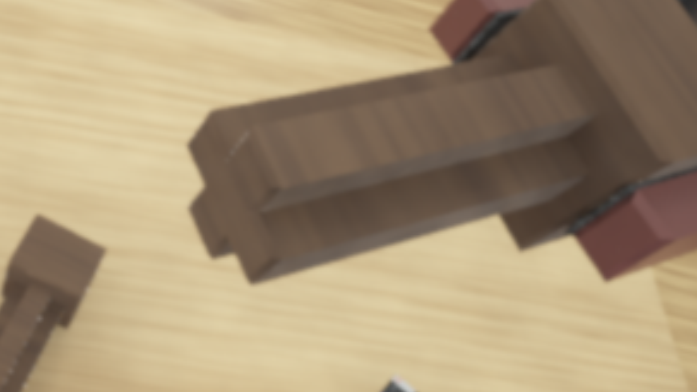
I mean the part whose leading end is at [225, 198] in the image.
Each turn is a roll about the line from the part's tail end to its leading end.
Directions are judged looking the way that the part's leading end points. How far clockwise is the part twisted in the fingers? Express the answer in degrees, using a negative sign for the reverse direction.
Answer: -4
